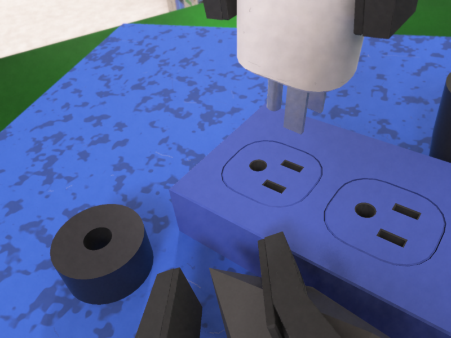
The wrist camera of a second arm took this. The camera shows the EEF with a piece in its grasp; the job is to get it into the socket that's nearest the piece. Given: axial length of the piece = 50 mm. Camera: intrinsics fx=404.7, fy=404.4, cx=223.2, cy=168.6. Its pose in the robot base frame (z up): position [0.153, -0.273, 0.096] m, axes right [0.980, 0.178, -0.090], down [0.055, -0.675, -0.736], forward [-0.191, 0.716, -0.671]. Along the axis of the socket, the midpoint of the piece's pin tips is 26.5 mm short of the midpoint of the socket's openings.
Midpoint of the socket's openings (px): (271, 170)
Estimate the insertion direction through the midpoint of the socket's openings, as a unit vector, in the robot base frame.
[0.00, 0.00, -1.00]
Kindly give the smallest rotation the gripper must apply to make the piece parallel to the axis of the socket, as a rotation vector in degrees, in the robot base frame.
[-3, -4, 0]
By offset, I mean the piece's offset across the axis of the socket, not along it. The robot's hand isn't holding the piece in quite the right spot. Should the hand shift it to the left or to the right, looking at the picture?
It should shift it to the left.
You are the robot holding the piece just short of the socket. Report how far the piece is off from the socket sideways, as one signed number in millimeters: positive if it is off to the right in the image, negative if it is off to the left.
+6.1 mm
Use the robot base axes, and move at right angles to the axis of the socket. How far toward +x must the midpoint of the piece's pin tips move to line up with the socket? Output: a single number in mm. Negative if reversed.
-6.2
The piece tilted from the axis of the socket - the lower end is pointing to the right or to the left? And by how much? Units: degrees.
4 deg left
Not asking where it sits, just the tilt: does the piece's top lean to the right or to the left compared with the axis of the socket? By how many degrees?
4 deg right
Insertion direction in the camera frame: [0.09, 0.74, 0.67]
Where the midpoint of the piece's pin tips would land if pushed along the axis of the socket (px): (288, 173)
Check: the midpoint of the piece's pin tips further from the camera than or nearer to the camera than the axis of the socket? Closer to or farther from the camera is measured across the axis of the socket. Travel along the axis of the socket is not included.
Nearer
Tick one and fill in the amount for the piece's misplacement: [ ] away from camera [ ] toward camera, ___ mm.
Toward camera, 1.5 mm
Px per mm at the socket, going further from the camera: 1.8
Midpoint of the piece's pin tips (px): (289, 114)
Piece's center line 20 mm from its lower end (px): (295, 58)
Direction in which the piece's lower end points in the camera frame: [0.03, 0.70, 0.72]
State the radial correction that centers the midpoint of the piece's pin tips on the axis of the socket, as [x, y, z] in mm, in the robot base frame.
[-6.2, 1.1, 0.0]
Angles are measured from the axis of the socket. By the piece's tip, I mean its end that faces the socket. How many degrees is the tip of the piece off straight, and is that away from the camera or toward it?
3°, away from the camera
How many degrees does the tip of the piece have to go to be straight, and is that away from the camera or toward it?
3°, toward the camera
